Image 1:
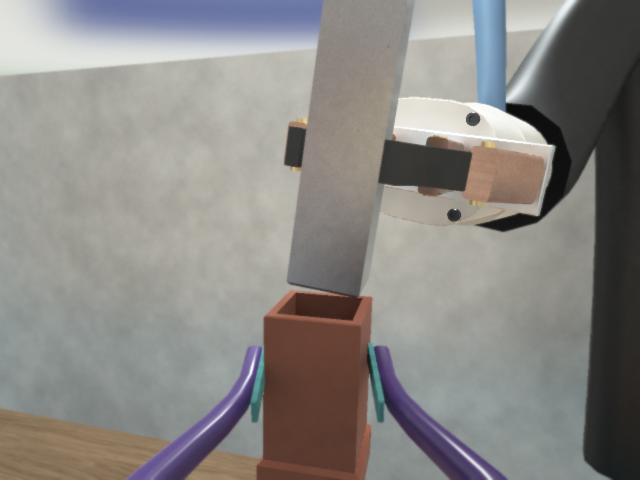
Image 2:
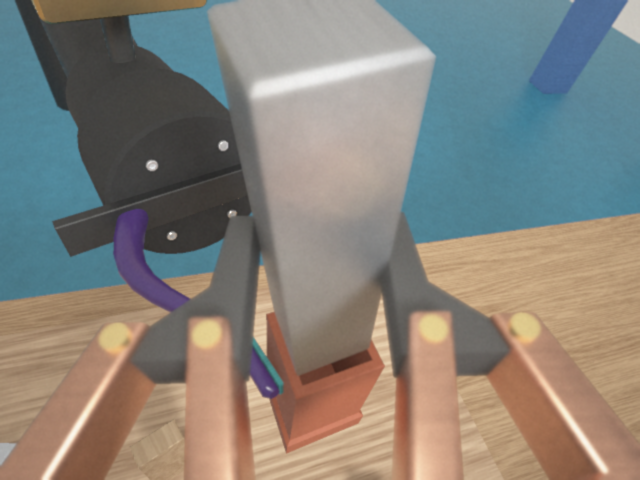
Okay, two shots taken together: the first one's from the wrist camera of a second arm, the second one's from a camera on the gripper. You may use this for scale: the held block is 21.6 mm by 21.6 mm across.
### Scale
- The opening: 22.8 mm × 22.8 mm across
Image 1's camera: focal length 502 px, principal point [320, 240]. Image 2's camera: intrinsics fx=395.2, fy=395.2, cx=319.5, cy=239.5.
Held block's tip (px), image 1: [329, 282]
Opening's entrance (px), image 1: [321, 305]
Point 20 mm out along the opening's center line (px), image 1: [323, 242]
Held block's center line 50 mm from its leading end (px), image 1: [354, 117]
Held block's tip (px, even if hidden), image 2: [319, 329]
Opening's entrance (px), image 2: [324, 338]
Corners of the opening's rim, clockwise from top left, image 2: [277, 318], [342, 298], [372, 360], [302, 385]
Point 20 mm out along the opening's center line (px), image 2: [331, 305]
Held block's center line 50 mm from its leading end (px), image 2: [317, 219]
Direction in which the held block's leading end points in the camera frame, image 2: [0.01, 0.61, 0.79]
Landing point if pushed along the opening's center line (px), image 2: [317, 340]
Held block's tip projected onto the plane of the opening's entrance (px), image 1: [328, 306]
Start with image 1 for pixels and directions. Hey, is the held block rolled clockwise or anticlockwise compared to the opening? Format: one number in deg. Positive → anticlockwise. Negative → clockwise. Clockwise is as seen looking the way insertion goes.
-1
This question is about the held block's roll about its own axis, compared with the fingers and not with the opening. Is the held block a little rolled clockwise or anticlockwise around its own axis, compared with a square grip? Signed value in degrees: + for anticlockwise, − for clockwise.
20
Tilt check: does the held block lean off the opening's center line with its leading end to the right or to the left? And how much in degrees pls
Left, 7°
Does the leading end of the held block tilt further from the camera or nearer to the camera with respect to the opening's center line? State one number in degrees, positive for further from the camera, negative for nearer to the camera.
1
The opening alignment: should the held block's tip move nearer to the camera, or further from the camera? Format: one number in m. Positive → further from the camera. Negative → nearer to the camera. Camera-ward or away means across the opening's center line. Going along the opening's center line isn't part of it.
0.0004
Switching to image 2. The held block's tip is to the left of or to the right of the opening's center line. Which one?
Left
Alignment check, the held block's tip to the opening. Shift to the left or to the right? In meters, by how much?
Right, 0.0018 m
